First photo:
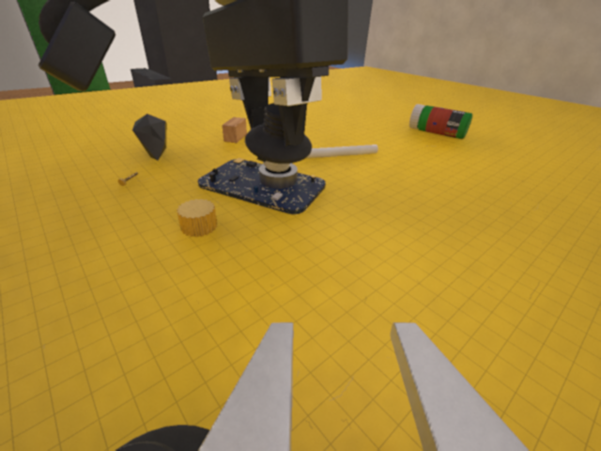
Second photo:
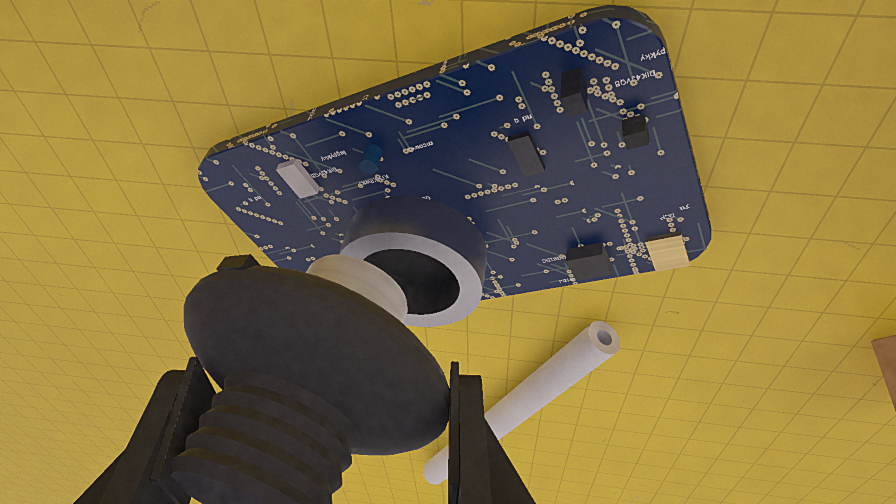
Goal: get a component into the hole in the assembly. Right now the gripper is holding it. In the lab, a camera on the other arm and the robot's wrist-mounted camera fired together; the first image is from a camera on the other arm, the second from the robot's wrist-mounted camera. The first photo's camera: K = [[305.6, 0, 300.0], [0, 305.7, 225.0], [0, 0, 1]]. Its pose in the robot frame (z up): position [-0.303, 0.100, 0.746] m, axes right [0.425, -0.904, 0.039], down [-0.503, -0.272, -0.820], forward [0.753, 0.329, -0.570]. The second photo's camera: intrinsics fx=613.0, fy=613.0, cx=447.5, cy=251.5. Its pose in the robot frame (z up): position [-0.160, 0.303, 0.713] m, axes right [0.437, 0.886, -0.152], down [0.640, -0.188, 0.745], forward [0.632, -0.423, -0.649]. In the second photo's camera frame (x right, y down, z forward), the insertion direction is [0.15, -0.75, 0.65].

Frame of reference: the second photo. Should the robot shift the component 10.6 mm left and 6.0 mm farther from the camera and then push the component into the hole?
Not yet. That move goes the wrong way. Tilt the component's rear end 9.6 deg right and 2.9 deg closer to the camera, pivoting on its tip. Shift the component 10.6 mm right and 6.0 mm farther from the camera. Then push it straight in.
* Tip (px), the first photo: [276, 164]
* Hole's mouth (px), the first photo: [278, 168]
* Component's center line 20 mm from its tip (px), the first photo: [278, 144]
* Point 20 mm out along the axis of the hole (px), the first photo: [278, 148]
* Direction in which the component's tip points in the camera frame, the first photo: [-0.15, 0.73, 0.67]
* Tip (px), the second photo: [359, 289]
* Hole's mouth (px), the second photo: [408, 283]
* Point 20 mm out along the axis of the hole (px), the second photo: [390, 353]
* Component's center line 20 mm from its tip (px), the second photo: [319, 363]
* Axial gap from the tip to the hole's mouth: 9.8 mm
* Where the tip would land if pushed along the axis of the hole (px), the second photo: [369, 257]
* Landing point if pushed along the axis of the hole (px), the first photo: [276, 174]
